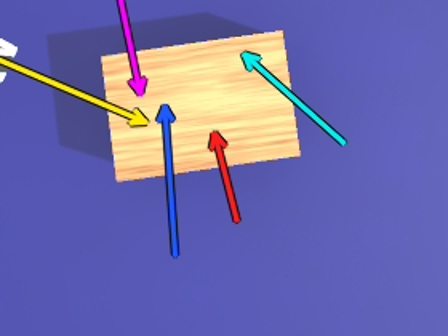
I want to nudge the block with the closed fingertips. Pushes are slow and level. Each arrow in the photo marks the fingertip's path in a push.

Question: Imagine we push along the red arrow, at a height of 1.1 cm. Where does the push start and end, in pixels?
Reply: From [236, 220] to [214, 134]

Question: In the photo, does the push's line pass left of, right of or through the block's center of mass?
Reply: Through it

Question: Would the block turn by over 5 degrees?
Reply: No.
